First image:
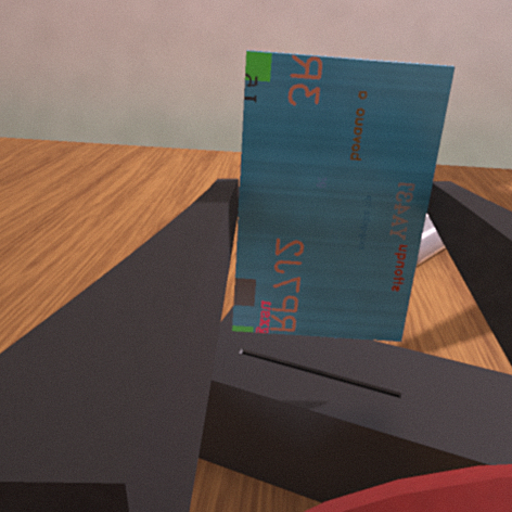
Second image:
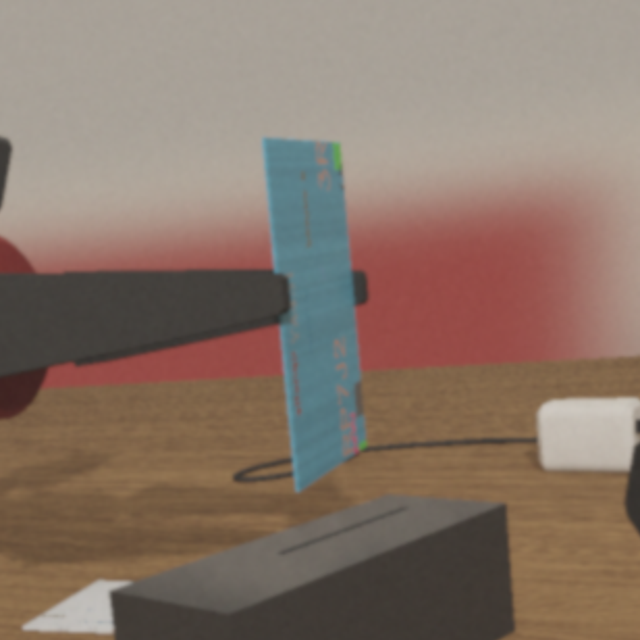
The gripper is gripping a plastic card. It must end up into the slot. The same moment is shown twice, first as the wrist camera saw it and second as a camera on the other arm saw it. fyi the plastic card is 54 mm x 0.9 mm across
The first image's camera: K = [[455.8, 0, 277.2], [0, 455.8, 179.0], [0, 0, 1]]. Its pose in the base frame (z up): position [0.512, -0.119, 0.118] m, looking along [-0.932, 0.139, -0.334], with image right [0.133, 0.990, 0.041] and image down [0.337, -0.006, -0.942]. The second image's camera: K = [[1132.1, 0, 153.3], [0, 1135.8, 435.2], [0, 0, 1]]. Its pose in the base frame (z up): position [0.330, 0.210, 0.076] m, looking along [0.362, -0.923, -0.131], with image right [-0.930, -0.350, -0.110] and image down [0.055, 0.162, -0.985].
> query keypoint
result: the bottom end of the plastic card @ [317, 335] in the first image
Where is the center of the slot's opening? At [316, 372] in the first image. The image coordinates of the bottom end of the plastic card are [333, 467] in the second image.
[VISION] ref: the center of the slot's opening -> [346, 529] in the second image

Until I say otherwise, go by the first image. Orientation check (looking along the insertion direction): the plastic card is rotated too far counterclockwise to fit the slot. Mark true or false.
True
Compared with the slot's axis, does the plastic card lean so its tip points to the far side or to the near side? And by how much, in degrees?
Near side, 1°
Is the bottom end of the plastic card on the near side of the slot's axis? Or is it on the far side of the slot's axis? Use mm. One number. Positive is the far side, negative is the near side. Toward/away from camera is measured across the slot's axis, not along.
-2.6
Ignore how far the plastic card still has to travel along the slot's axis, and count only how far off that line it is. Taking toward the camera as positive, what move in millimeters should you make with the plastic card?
-2.6 mm
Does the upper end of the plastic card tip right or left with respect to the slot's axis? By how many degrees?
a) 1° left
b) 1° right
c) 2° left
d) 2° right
d
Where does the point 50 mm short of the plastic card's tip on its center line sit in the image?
[335, 188]
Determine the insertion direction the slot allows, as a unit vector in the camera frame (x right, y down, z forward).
[-0.04, 0.94, 0.33]
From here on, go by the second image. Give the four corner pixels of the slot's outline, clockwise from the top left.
[280, 552], [401, 508], [406, 508], [284, 552]
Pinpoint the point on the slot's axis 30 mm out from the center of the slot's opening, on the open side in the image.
[336, 418]
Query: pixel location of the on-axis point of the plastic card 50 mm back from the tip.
[316, 280]
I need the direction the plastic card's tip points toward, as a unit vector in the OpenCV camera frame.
[0.12, 0.98, 0.16]
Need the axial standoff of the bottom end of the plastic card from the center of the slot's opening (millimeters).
16.6 mm
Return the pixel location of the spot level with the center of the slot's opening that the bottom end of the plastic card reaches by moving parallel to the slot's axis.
[339, 528]
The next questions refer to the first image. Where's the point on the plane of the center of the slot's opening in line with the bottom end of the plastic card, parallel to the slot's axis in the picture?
[313, 377]
